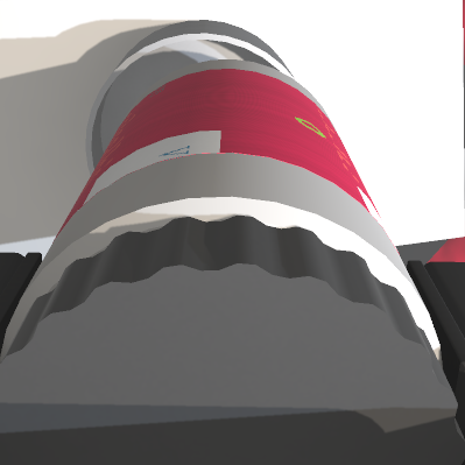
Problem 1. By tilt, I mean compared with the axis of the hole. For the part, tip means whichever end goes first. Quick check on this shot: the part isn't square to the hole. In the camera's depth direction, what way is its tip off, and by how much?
Toward the camera, 1.5°
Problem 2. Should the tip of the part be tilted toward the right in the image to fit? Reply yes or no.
no
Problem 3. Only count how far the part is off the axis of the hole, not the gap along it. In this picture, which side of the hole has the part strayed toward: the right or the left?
It has strayed toward the right.
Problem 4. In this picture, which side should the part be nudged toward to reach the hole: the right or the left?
It should be nudged toward the left.
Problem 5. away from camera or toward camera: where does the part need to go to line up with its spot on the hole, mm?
toward camera, 2.4 mm
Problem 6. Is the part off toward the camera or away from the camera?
away from the camera
